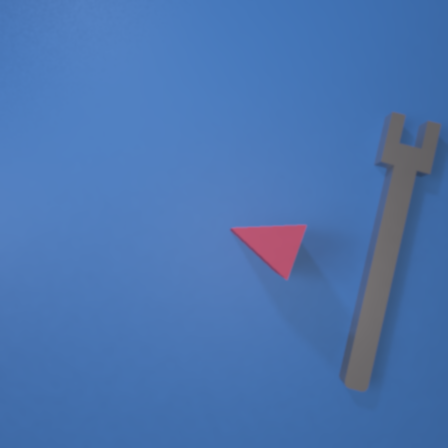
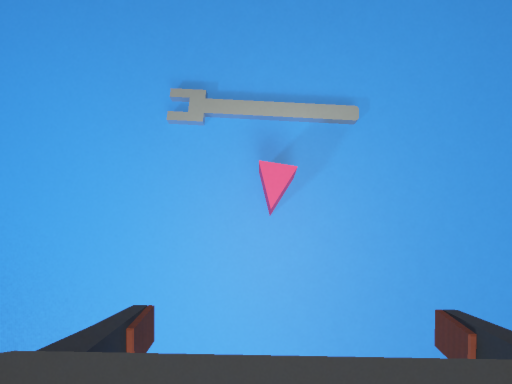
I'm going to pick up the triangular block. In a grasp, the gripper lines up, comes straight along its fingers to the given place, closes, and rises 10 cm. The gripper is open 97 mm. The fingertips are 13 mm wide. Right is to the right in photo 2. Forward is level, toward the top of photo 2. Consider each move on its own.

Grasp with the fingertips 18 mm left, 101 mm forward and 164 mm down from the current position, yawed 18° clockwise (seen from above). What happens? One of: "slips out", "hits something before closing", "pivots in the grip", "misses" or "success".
success

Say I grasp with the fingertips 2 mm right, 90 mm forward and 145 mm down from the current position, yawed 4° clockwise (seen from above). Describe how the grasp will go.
It slips out of the fingers as they lift.

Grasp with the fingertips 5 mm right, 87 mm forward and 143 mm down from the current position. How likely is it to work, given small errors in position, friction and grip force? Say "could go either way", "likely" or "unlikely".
unlikely
